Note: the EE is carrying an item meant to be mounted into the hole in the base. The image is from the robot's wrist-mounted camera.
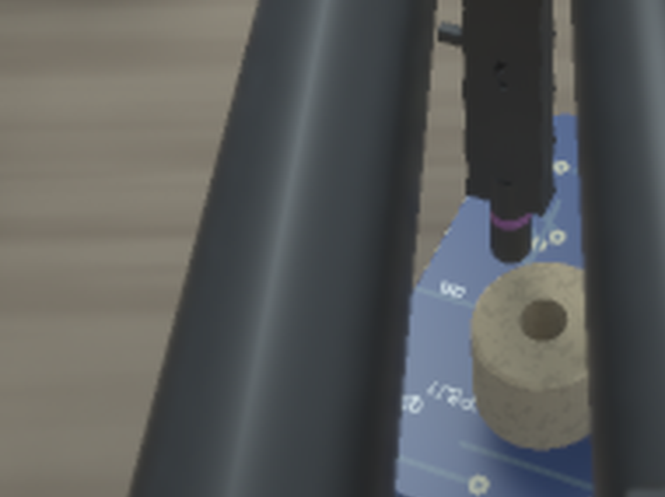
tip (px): (511, 247)
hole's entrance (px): (543, 319)
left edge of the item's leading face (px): (490, 249)
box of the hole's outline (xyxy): [519, 299, 567, 341]
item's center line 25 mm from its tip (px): (508, 40)
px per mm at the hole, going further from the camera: 9.1
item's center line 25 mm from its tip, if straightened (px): (504, 40)
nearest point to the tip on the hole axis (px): (543, 297)
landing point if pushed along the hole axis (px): (511, 269)
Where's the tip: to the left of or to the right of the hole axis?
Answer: left
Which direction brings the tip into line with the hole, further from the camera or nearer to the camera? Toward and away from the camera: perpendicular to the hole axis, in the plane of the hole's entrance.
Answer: nearer
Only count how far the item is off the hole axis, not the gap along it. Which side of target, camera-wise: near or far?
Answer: Far.
